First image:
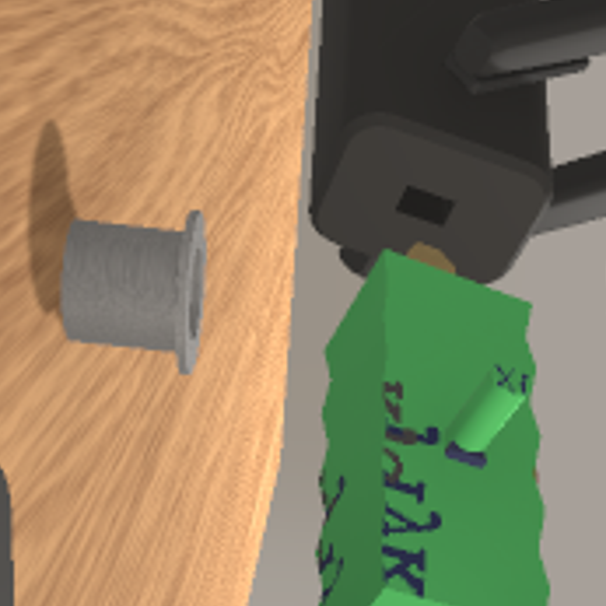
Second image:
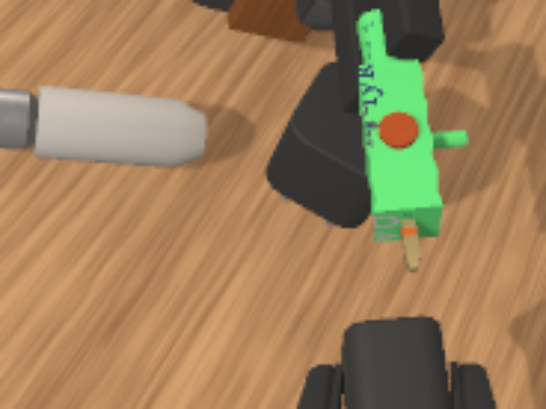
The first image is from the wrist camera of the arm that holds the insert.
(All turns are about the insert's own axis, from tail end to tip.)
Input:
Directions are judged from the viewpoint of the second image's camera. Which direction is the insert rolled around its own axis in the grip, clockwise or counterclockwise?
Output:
counterclockwise

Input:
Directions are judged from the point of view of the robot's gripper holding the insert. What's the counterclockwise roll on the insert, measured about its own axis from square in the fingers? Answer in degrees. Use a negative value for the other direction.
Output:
-26

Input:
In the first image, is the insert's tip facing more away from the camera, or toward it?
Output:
away

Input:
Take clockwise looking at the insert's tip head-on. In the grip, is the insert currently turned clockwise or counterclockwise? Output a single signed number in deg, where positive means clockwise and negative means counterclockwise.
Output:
-26
